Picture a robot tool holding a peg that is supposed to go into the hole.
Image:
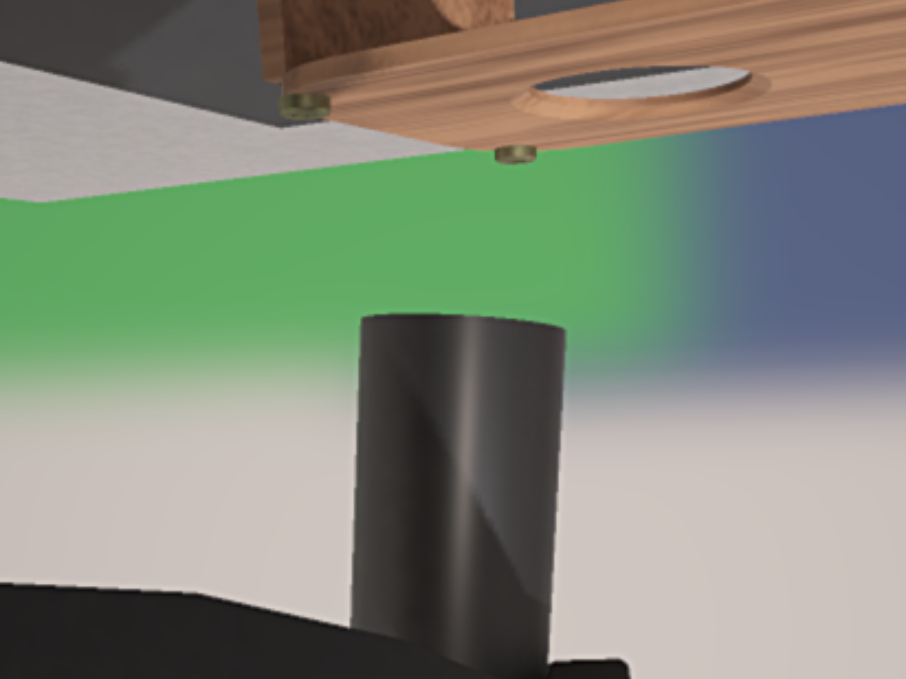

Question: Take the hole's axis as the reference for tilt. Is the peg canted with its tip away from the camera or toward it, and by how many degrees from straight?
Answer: Tip away from the camera, 4.1°
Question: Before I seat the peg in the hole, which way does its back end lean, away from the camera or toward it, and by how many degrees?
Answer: Toward the camera, by 4.1 degrees.
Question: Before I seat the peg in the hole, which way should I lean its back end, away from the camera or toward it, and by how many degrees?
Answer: Away from the camera, by 4.1 degrees.
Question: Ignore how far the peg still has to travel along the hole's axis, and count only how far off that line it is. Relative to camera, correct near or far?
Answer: Far
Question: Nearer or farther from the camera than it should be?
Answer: nearer
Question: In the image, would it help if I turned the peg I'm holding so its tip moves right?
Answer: No
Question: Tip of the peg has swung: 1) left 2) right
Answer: 2
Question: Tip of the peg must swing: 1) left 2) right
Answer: 1
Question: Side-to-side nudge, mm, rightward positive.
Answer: 19.3 mm
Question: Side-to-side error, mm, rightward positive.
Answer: -19.3 mm
